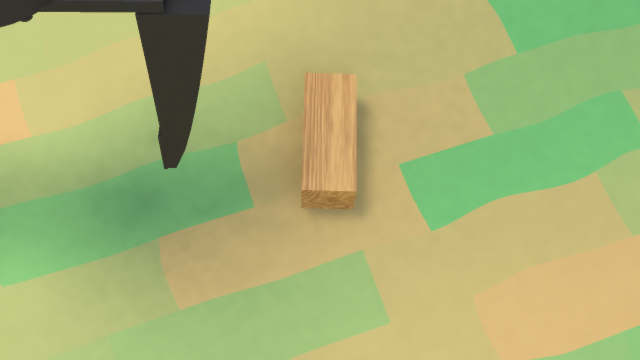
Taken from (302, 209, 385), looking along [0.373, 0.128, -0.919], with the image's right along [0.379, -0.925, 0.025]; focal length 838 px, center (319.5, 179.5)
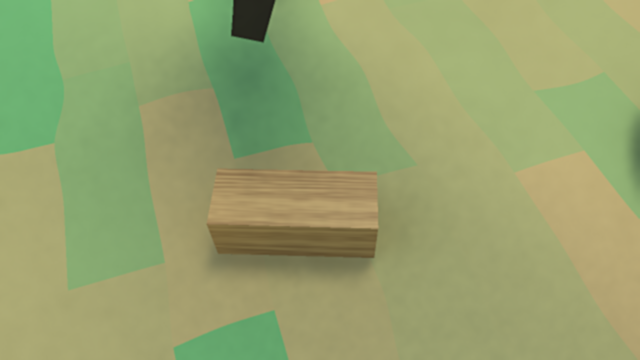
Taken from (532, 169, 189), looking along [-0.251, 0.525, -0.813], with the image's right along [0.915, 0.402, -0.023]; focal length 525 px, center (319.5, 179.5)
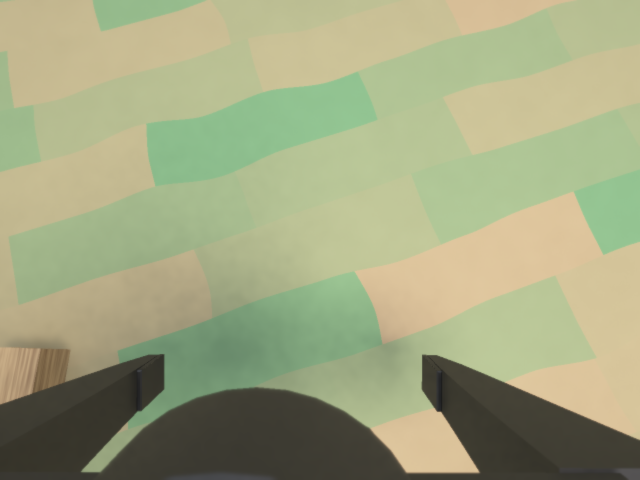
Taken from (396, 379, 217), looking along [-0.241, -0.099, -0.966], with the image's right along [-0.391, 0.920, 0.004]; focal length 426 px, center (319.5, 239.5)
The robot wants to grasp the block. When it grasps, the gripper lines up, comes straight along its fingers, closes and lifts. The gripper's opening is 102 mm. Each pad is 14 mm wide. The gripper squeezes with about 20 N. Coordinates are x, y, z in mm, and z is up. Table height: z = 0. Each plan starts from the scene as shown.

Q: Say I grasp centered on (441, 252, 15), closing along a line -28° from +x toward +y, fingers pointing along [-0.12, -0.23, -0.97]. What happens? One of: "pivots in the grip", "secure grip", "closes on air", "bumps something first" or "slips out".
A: slips out

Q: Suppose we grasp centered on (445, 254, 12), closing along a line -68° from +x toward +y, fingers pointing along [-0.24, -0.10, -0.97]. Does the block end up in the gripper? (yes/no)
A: yes

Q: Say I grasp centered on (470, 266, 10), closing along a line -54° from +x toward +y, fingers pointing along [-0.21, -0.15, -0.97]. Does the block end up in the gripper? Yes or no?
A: Yes

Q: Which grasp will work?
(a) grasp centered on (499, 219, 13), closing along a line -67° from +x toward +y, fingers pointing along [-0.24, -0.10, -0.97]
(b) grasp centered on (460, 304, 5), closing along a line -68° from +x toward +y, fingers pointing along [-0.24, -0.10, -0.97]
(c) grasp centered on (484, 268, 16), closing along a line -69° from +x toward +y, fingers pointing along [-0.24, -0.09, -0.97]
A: (c)

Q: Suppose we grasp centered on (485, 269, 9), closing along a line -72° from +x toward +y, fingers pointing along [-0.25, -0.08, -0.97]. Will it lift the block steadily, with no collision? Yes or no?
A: Yes

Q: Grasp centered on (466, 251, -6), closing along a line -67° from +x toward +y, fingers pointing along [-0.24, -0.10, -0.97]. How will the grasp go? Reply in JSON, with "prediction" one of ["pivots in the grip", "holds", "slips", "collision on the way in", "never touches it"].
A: {"prediction": "collision on the way in"}
